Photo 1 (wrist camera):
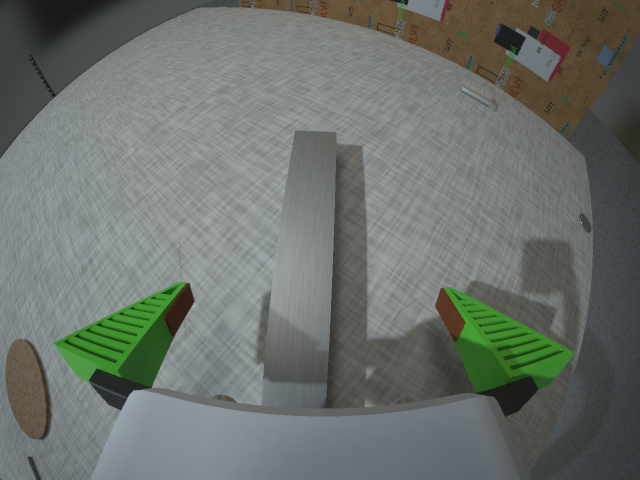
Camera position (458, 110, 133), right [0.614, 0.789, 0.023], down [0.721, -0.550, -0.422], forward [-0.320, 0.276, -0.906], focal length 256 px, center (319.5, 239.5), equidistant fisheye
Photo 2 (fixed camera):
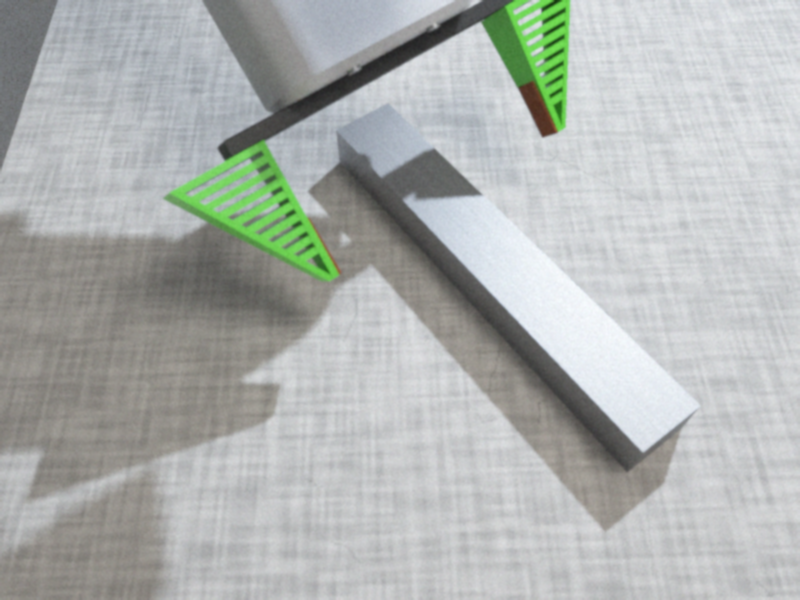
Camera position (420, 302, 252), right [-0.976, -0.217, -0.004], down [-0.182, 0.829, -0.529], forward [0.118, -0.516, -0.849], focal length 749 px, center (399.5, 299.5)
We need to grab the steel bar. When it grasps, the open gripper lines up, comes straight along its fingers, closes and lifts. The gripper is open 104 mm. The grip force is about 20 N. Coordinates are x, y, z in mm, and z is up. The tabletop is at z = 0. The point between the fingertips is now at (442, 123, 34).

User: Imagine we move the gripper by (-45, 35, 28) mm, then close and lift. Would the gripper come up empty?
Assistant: Yes.

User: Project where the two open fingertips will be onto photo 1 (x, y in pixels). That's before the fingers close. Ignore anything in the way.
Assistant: (195, 143) and (435, 148)

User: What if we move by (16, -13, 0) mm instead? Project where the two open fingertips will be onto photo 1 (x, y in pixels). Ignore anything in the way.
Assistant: (185, 339) and (440, 344)

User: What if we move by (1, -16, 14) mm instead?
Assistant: (148, 307) and (428, 319)

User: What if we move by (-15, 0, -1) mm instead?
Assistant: (179, 266) and (415, 272)
